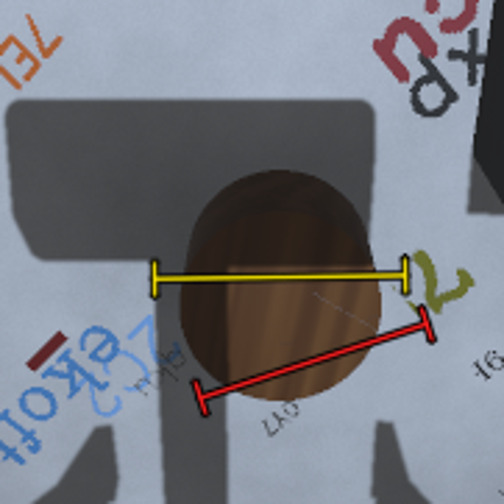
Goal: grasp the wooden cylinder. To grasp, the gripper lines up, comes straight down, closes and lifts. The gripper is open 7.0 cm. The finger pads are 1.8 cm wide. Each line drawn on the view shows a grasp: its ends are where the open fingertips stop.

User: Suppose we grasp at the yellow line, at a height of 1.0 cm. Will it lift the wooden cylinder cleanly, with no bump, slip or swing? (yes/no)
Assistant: yes
